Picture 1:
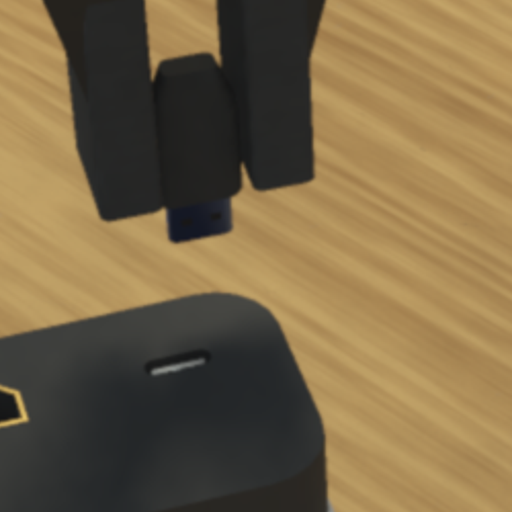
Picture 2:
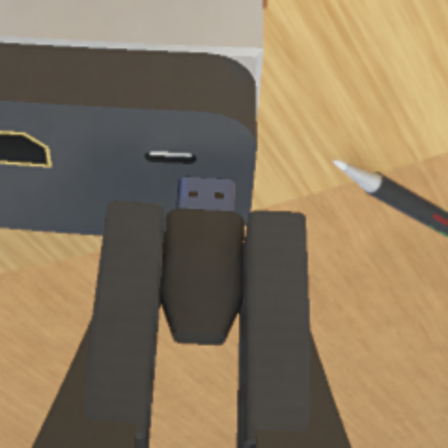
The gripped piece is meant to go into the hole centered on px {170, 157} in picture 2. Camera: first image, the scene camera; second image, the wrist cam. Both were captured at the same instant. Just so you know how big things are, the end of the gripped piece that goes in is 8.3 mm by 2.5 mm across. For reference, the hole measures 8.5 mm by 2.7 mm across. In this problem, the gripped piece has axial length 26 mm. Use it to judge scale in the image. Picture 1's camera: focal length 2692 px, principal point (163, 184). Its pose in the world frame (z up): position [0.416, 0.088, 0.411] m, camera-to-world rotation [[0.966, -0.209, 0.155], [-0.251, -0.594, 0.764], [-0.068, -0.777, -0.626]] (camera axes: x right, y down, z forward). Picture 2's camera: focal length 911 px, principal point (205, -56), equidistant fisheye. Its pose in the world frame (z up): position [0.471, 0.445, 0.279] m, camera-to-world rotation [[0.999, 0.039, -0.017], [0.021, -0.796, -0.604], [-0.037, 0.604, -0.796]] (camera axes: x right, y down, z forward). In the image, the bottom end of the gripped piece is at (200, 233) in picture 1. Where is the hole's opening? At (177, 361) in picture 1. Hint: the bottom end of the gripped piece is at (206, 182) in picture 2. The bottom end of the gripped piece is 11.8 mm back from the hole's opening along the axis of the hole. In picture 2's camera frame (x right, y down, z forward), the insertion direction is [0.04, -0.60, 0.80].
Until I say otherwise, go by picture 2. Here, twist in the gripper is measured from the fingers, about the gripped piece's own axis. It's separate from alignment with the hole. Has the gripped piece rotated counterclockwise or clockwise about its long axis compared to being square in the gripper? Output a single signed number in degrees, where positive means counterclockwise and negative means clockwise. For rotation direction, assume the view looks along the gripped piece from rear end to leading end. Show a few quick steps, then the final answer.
Across its leading end, its midline runs from (178, 180) to (234, 183)
Square in the fingers, that would run from (178, 180) to (234, 183)
So it's rolled about 0°
Answer: 0
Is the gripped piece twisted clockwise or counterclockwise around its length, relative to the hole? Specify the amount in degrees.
2 degrees clockwise
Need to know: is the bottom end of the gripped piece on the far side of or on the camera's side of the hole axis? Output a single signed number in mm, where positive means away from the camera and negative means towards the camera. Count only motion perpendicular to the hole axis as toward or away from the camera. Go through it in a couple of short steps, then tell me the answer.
Picture 2: leading end at (206, 182), hole at (170, 157)
Picture 1: leading end at (200, 233), hole at (177, 361)
Let g be the gap along the axis, d the offset away from picture 2's camera, and s the offset to the right in picture 2
s ≈ 5.8 mm
In picture 2 it looks 3.1 mm out along the axis: 0.77 g + 0.63 d - 0.02 s = 3.1
In picture 1 it looks 15.5 mm out along the axis: 0.74 g - 0.67 d + 0.11 s = 15.5
Solving: g = 11.7 mm, d = -9.2 mm
Answer: -9.2
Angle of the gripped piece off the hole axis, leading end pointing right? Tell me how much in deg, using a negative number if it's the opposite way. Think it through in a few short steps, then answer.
Leading end at (206, 182)
20 mm back along its center line: (201, 298)
If it were straight, that would be at (201, 298)
The difference has a component of 0.0 px left
At about 7.57 px/mm, that's 0.0 / 7.57 = 0.0 mm
Its rear end leans asin(0.0 / 20) = 0° that way
Answer: 0
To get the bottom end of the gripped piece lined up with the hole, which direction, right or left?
left
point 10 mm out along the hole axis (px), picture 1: (172, 301)
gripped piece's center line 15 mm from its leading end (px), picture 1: (193, 138)
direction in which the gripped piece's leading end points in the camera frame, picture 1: [0.07, 0.78, 0.63]
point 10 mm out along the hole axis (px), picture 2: (166, 207)
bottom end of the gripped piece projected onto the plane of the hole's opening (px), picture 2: (209, 122)
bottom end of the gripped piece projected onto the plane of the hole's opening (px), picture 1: (206, 304)
